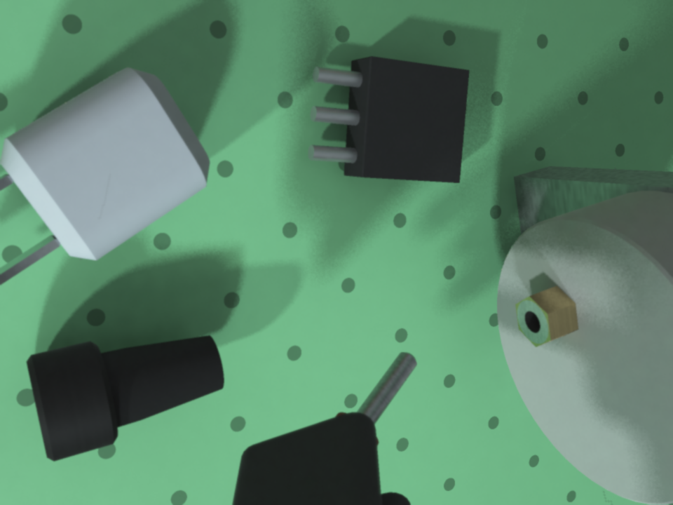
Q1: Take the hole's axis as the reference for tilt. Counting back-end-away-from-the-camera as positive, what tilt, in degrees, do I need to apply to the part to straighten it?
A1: 6 degrees
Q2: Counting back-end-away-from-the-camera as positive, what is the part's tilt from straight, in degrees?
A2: -6 degrees
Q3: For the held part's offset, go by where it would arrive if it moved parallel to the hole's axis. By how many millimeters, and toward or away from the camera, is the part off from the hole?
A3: 6 mm away from the camera.
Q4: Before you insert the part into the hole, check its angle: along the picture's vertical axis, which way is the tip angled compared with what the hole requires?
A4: Up
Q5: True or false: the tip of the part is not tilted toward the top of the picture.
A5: False
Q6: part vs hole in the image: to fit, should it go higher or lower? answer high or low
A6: low
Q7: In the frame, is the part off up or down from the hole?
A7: up
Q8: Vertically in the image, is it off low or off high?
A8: High
